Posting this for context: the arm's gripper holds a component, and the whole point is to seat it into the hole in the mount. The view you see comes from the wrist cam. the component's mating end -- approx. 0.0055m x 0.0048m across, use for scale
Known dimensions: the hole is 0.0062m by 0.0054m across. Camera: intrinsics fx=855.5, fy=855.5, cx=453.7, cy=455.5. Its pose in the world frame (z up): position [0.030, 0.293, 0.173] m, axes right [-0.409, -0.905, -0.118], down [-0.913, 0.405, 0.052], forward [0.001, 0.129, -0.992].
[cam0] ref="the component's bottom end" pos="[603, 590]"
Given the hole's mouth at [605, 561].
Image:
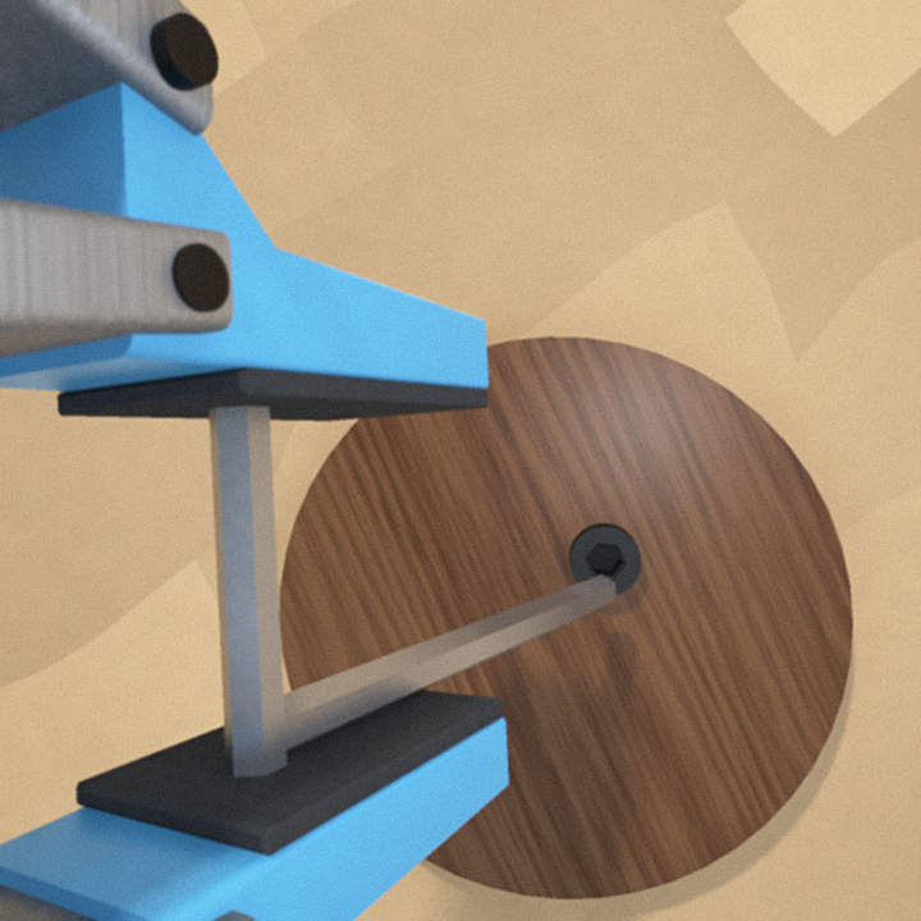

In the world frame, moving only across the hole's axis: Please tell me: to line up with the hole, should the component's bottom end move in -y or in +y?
-y
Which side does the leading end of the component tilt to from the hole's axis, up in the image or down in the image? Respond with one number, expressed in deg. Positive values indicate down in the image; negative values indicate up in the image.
1
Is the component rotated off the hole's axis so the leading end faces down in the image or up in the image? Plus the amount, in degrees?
Down, 1 degree
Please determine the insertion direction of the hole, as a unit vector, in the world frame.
[0.00, 0.00, -1.00]
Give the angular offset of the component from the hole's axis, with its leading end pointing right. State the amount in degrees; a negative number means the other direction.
25
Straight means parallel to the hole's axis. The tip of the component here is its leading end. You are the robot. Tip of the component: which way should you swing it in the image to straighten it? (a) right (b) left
b
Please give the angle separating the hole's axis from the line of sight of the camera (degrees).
10 degrees
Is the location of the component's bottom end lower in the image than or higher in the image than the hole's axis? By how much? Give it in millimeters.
Lower, 3.5 mm
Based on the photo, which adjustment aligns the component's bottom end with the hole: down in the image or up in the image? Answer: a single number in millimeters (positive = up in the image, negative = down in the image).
3.5
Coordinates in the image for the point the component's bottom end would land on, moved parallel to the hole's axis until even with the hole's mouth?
[600, 580]
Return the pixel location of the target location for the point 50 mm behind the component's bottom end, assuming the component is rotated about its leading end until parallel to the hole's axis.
[626, 679]
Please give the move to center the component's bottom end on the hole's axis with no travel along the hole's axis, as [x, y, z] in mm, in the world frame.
[2.8, -2.2, 0.0]
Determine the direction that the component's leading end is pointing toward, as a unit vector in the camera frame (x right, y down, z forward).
[0.52, -0.02, 0.85]
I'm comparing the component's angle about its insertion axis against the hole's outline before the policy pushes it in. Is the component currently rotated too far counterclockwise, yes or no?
No.
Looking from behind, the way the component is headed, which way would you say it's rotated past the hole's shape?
Clockwise.
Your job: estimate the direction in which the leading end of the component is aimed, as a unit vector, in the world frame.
[-0.19, -0.37, -0.91]
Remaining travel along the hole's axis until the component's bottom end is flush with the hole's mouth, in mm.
Can't tell exactly when looking along the axis: probably 5 to 22 mm. A look from the side would settle it.
